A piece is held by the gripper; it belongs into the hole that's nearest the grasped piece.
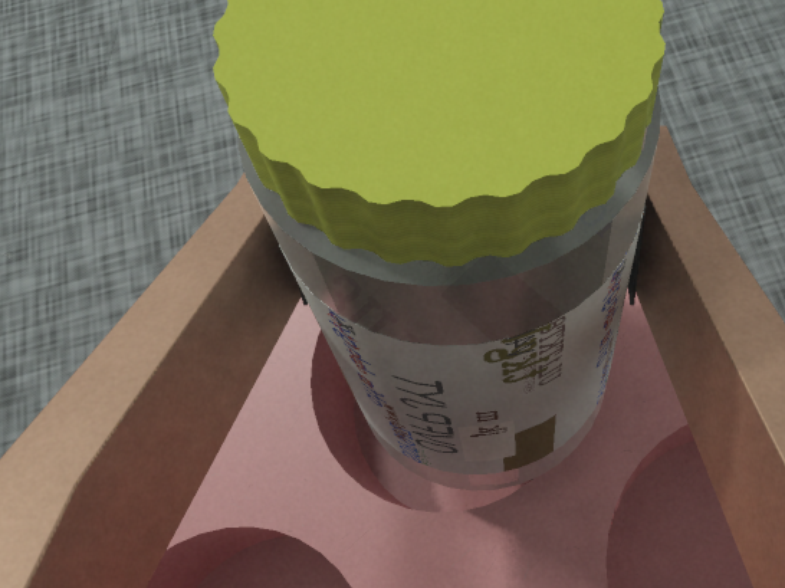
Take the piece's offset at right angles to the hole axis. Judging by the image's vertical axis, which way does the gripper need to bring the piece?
Up
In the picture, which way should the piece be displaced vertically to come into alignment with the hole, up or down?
Up
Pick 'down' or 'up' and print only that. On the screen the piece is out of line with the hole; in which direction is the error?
down
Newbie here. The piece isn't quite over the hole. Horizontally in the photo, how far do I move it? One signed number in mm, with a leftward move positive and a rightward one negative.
+9.1 mm
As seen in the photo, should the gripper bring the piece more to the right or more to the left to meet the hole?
It should bring it more to the left.
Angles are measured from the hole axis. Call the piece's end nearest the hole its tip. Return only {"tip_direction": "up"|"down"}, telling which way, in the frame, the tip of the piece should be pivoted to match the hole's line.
{"tip_direction": "up"}
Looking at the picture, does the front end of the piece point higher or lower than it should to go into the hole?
lower
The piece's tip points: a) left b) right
a
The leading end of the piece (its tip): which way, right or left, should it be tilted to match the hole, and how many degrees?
Right, 4°
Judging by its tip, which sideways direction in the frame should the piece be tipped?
Right
